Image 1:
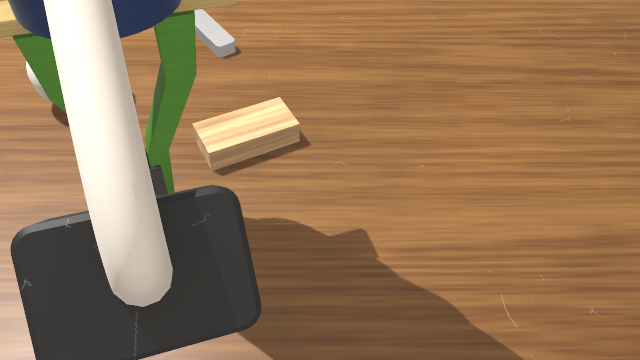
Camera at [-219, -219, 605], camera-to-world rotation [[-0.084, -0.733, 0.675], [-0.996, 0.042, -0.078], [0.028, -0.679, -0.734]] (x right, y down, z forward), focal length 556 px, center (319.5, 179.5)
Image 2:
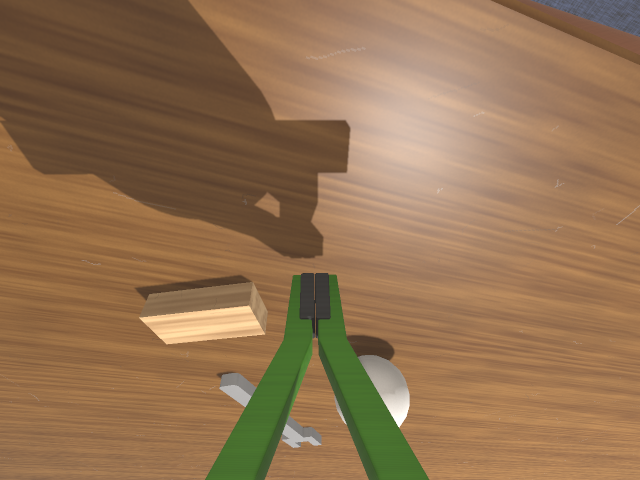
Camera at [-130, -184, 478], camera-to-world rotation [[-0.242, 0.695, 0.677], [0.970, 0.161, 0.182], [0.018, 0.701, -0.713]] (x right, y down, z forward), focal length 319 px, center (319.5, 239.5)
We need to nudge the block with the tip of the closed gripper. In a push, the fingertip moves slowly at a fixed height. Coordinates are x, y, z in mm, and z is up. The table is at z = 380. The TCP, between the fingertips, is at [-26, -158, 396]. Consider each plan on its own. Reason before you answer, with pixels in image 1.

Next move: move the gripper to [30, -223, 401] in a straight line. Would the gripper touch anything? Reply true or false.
Path of the gripper's tip: [154, 186] to [279, 102]
Height above the table: 16 mm to 21 mm
Nothing is in the way.
Answer: false

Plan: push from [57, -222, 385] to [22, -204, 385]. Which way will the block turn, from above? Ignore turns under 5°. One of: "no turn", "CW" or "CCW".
Center of mass: [247, 132]
Path: [276, 94] to [248, 133]
The line of the push goes through the center of mass.
The fingertip meets that side 50° from head-on, so it slides along it, and the force ends up left of the center of mass.
That turns it clockwise.
Answer: CW

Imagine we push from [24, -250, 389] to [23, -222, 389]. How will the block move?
Center of mass: [247, 132]
Path: [326, 123] to [279, 127]
The line of the push goes through the center of mass.
That leaves almost no lever to turn it.
Answer: It slides along with almost no turn.
